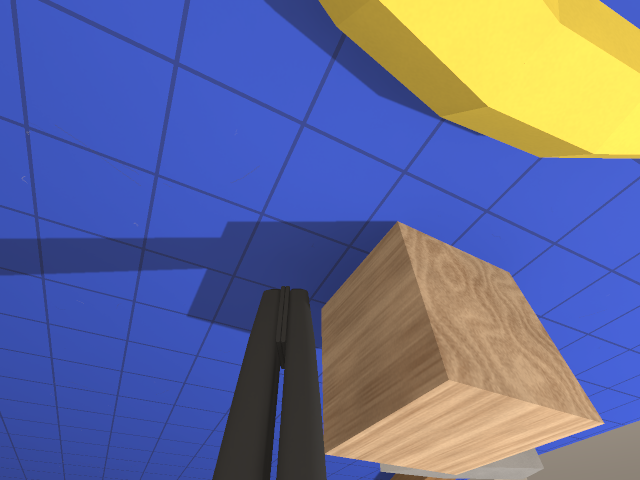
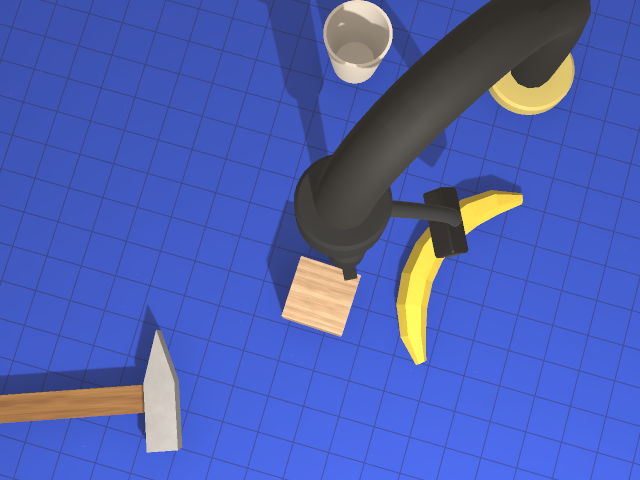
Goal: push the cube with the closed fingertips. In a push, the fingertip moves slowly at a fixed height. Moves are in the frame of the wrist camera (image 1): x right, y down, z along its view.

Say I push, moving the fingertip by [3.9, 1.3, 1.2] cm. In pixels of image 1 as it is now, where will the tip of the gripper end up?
[392, 329]

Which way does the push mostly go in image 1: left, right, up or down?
right

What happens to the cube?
It slides along with almost no turn.
